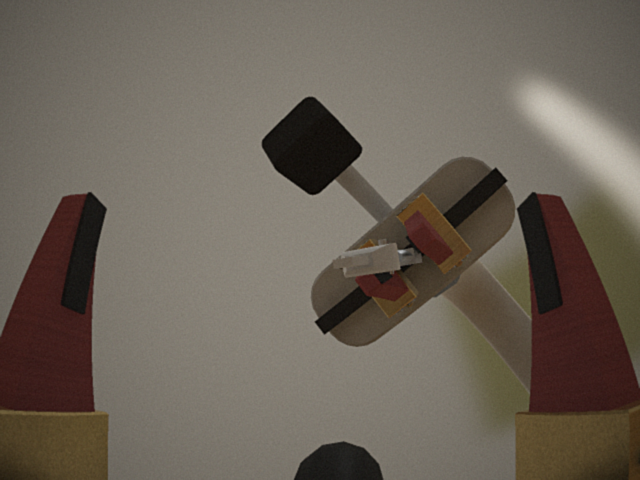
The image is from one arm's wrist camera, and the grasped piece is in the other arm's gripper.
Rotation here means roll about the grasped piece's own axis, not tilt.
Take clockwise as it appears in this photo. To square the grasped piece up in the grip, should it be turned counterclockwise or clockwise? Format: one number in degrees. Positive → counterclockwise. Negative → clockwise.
+31

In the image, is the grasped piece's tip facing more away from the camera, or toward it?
toward
